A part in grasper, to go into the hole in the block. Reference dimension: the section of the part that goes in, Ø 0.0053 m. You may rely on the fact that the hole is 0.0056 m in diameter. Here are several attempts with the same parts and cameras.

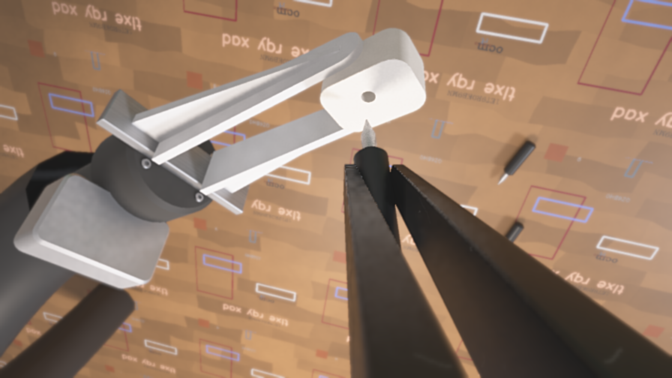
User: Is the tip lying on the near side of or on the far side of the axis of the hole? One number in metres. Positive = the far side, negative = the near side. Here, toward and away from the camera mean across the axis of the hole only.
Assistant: 0.003

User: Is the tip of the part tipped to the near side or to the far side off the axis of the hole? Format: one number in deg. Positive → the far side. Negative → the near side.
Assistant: -1

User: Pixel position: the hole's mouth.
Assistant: [368, 96]

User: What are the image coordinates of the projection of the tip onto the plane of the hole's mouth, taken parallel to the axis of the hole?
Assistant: [367, 103]

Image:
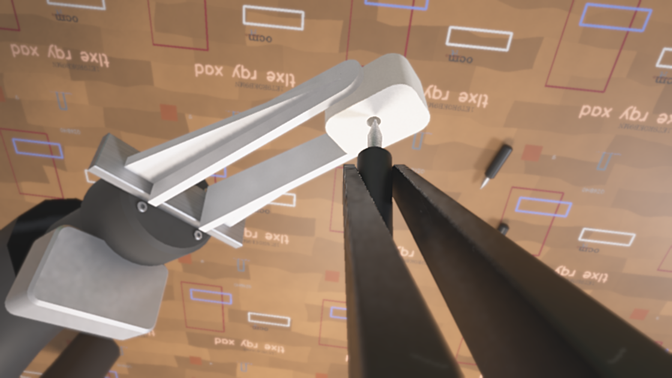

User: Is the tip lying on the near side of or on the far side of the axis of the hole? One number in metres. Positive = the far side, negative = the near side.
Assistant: -0.003

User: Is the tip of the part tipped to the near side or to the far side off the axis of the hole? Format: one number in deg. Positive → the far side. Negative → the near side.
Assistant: -2

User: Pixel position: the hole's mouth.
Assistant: [373, 121]

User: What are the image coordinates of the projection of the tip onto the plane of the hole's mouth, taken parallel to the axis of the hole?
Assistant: [374, 116]

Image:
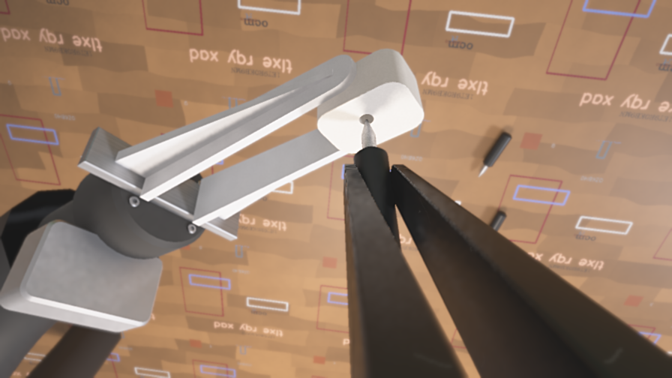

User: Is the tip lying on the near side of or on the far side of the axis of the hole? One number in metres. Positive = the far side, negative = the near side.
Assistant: 0.000

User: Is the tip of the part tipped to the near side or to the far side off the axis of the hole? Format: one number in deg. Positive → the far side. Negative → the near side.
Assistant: 0

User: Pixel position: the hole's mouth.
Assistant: [366, 119]

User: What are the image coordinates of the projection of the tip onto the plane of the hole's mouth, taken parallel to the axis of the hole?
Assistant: [366, 119]
